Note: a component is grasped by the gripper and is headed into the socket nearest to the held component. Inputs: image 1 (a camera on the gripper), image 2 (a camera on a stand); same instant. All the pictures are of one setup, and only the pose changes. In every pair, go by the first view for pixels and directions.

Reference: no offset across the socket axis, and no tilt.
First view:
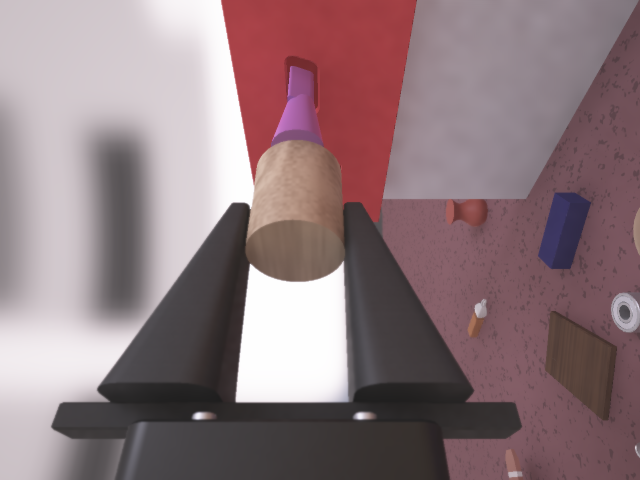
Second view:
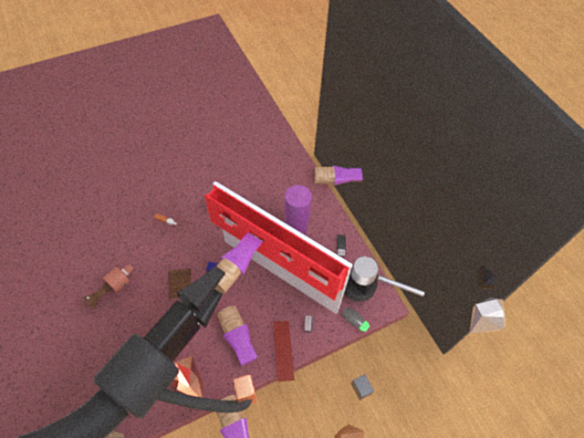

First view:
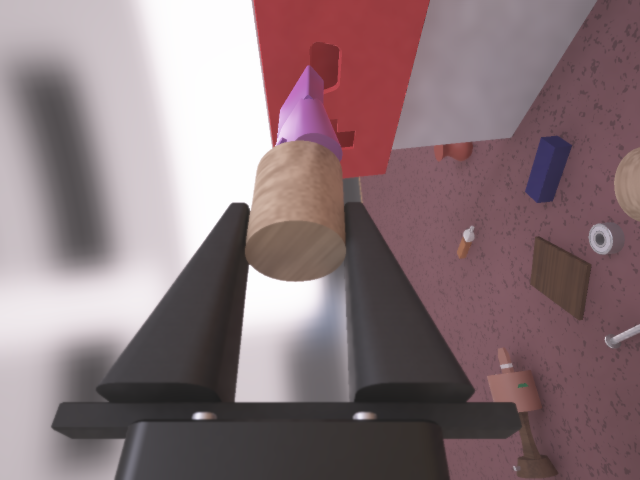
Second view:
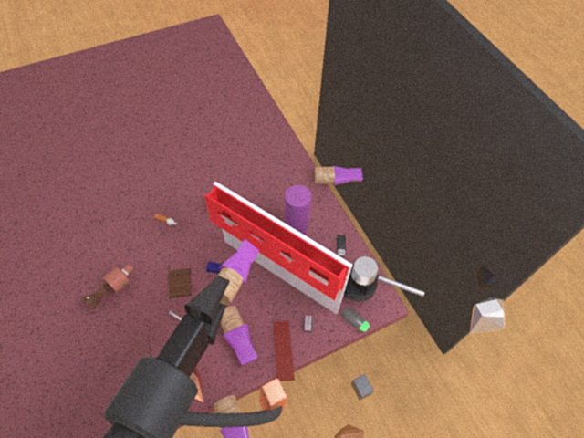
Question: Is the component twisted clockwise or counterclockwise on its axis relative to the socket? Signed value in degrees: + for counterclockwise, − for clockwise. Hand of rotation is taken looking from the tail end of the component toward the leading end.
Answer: -31
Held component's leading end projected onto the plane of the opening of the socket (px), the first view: [297, 60]
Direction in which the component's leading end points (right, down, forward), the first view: [0.00, -0.79, 0.62]

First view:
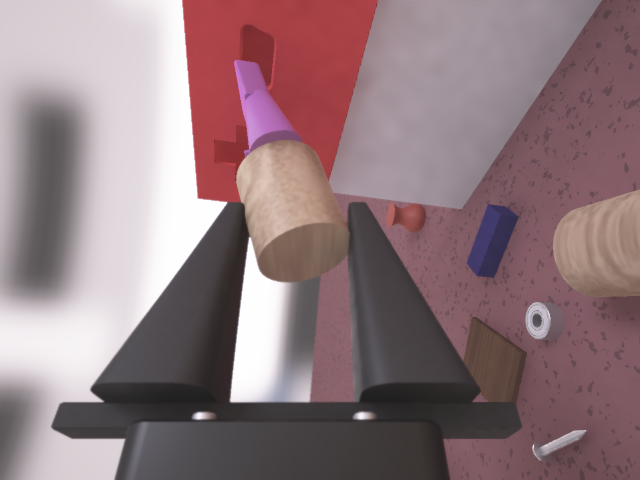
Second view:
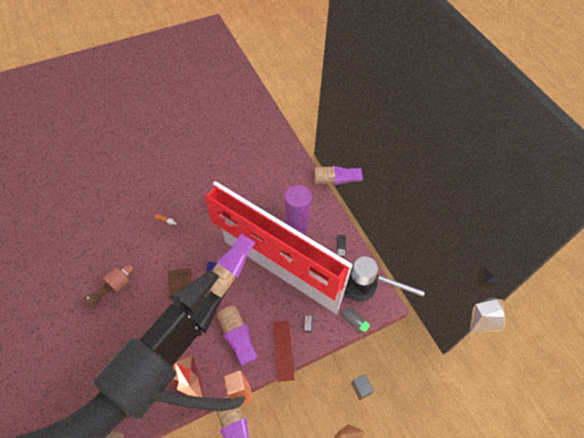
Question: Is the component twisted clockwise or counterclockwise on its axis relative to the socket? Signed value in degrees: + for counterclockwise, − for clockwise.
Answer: 10
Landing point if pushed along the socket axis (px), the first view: [251, 74]
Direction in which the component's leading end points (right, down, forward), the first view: [-0.29, -0.80, 0.53]
